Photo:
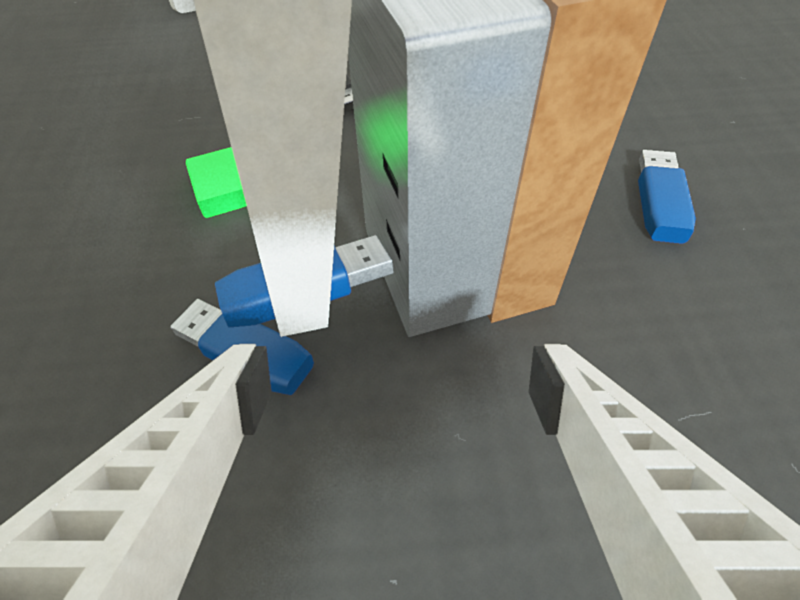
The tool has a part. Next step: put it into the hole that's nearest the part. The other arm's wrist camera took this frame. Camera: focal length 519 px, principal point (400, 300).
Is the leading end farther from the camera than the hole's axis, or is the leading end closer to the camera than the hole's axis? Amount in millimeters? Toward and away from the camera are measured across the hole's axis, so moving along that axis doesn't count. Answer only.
Closer, 2.8 mm
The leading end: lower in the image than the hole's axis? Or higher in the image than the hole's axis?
Lower
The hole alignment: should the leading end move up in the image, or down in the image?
Up
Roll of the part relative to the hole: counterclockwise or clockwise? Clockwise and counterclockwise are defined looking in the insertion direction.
Counterclockwise
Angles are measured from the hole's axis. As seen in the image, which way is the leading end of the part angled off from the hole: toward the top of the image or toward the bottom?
top
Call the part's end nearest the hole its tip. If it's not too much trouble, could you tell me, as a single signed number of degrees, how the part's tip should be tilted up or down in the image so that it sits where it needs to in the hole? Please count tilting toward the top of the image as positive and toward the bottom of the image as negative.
-3.1°
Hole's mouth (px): (393, 240)
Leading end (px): (384, 253)
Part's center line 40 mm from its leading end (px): (233, 301)
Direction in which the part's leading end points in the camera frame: [0.93, -0.31, 0.22]
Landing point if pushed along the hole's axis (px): (397, 250)
